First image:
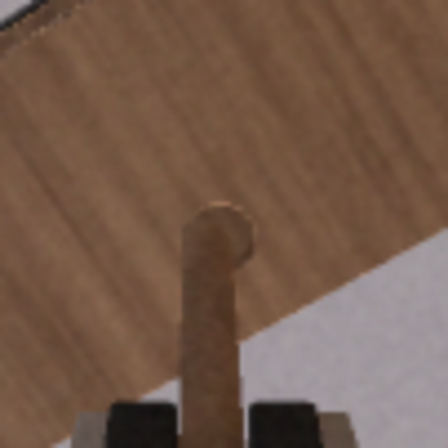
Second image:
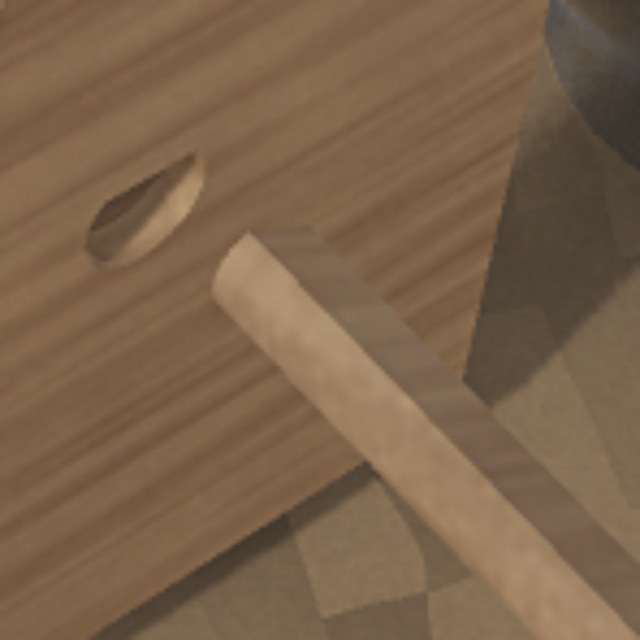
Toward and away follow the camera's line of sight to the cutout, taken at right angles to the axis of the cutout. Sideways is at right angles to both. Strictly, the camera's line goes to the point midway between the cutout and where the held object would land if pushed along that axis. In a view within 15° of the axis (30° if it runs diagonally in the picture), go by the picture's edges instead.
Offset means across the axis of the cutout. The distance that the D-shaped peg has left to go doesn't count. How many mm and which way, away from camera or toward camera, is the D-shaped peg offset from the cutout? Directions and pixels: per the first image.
2 mm toward the camera.
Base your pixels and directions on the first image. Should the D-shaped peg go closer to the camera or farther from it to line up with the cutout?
Farther
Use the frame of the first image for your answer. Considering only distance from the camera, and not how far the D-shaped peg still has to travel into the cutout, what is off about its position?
It is too close to the camera
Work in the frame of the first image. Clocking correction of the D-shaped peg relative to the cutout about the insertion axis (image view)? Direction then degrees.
CCW 31 deg
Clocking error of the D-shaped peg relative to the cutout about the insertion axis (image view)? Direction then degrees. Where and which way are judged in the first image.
CW 31 deg
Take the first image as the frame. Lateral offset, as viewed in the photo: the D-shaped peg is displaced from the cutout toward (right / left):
Left
